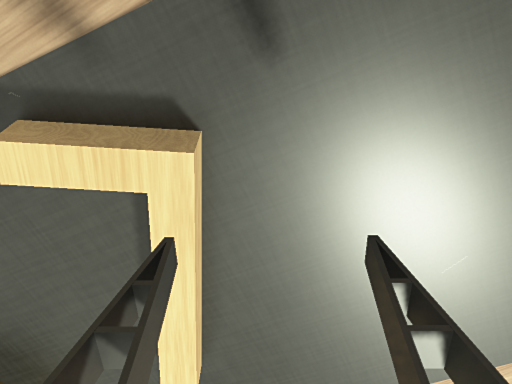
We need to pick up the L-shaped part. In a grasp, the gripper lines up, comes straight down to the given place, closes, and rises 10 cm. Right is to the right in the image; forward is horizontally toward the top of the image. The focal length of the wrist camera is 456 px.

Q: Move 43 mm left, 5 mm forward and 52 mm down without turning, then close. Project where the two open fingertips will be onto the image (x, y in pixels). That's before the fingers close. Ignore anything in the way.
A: [89, 161] and [232, 159]

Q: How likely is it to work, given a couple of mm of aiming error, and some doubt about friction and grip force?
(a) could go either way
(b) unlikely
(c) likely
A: b
